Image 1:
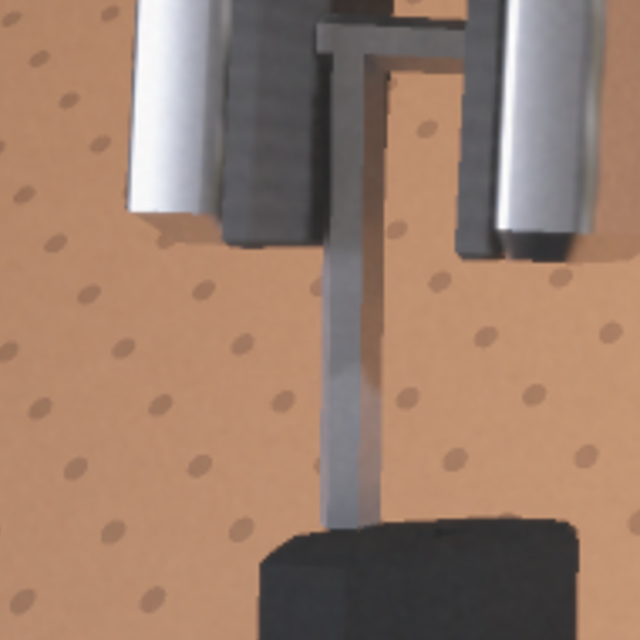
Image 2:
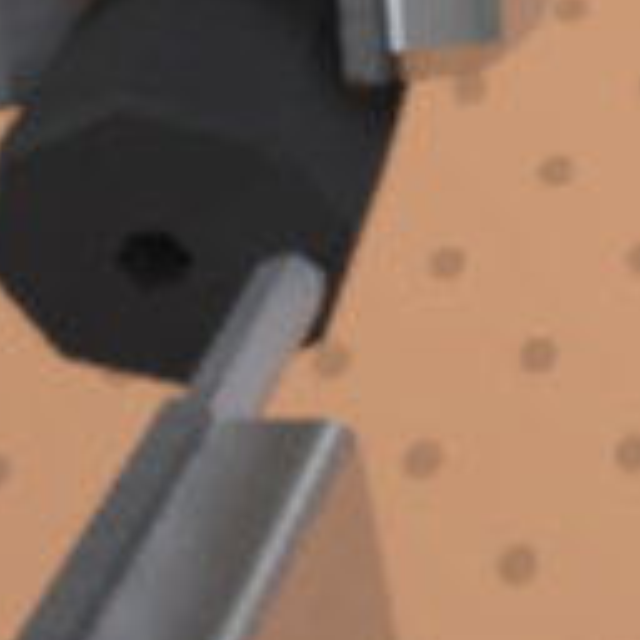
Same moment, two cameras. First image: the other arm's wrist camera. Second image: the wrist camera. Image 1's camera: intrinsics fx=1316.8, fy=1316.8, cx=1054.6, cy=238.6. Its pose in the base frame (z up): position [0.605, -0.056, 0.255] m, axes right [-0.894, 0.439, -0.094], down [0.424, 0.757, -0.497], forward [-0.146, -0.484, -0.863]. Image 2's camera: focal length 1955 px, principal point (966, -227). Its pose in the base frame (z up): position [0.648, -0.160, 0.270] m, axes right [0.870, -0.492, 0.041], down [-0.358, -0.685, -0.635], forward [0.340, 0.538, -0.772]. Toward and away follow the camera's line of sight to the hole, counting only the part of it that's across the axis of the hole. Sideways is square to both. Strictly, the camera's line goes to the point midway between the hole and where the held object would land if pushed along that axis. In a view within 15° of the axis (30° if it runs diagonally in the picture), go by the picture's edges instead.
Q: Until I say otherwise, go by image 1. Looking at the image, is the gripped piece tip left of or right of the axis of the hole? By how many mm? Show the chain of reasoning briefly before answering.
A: Tip at (350, 526), hole at (437, 532)
Gap along the axis ≈ 0.3 mm
Pushed straight in, it lands at (350, 530)
Its miss has a component of 88.1 px left
Scale that way ≈ 16.65 px/mm
Offset = 88.1 / 16.65 = 5.3 mm
Answer: left, 5.3 mm
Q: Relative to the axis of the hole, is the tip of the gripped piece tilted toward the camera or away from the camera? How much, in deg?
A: away, 6°
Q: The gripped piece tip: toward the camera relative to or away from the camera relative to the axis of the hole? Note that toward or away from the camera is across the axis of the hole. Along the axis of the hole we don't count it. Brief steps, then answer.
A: Image 1: tip at (350, 526), hole at (437, 532)
Image 2: tip at (292, 281), hole at (154, 260)
Let g be the gap along the axis, d the offset away from image 1's camera, and s the offset to the right in image 1
s ≈ -5.3 mm
In image 1 it looks 0.8 mm out along the axis: 0.99 g + 0.11 d = 0.8
In image 2 it looks 6.7 mm across the axis (right is positive): 0.87 d - 0.49 s = 6.7
Solving: g = 0.3 mm, d = 4.7 mm
Answer: away
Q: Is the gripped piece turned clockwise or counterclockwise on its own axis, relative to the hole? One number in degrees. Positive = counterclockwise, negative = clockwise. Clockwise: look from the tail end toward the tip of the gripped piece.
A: 15
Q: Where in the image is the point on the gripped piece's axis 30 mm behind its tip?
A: (355, 84)
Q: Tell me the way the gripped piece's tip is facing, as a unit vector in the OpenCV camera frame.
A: [-0.02, 1.00, 0.02]
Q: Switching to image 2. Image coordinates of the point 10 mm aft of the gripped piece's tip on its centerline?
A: (224, 405)
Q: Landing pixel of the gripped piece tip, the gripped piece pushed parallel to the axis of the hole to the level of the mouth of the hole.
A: (293, 277)
